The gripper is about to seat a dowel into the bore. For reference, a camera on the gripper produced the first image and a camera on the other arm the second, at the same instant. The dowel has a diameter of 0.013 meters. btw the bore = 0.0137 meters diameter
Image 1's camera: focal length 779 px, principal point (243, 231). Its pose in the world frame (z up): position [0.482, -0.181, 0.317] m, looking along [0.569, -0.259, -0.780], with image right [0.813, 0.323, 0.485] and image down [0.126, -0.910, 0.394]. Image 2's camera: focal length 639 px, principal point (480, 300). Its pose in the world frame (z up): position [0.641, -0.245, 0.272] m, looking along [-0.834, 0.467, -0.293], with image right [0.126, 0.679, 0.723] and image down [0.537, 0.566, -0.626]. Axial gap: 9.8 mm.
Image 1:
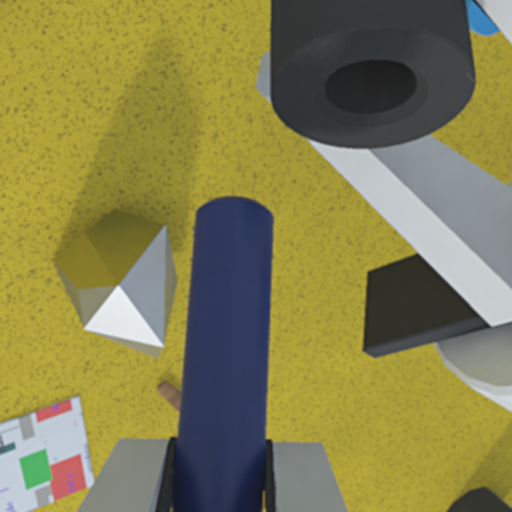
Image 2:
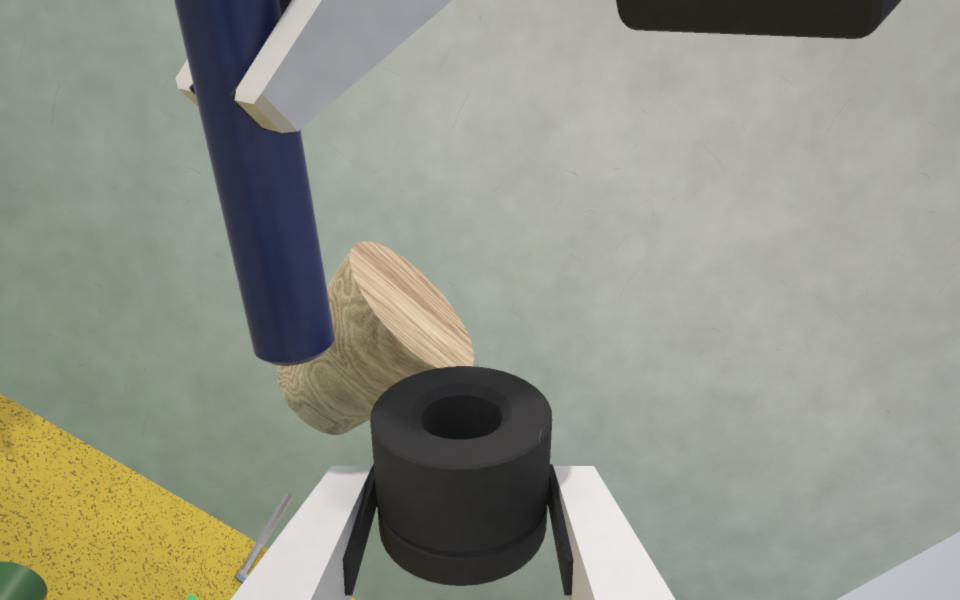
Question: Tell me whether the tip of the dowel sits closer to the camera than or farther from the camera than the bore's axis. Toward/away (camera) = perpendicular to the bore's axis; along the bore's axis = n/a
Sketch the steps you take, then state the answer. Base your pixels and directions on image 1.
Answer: Image 1: leading end at (235, 209), bore at (371, 95)
Image 2: leading end at (296, 350), bore at (461, 409)
Let g be the gap along the axis, d the offset away from image 1's camera, and s the offset to the right in image 1
s ≈ -21.4 mm
In image 1 it looks 16.4 mm out along the axis: 0.81 g + 0.59 d + 0.07 s = 16.4
In image 2 it looks 10.1 mm out along the axis: 0.84 g - 0.38 d - 0.39 s = 10.1
Solving: g = 9.8 mm, d = 16.9 mm
Final answer: farther
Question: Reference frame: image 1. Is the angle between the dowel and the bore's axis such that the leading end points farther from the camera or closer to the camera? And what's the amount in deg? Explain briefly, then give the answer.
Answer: If it were straight, the dowel would be seen about 62° from end-on
It's seen about 65° from end-on
Its tail end leans 65 - 62 = 3° farther from the camera, so its leading end points closer to the camera
Final answer: 3 deg closer
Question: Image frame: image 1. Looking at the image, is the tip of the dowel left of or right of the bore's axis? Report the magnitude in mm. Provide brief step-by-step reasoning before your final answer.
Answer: Leading end at (235, 209), bore at (371, 95)
Gap along the axis ≈ 9.8 mm
Pushed straight in, it lands at (236, 158)
Its miss has a component of 134.7 px left
Scale that way ≈ 6.28 px/mm
Offset = 134.7 / 6.28 = 21.4 mm
Final answer: 21.4 mm left
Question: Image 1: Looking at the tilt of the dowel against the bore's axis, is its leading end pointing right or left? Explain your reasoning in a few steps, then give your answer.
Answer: Leading end at (235, 209)
30 mm back along its center line: (224, 391)
If it were straight, that would be at (229, 388)
The difference has a component of 6.2 px left
At about 6.71 px/mm, that's 6.2 / 6.71 = 0.9 mm
Its tail end leans asin(0.9 / 30) = 2° that way, so its leading end points right
Final answer: right
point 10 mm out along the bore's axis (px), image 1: (374, 152)
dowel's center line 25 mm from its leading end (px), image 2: (267, 202)
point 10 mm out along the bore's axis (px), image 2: (460, 356)
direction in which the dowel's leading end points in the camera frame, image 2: [0.05, 0.91, 0.41]
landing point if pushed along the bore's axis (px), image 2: (302, 401)
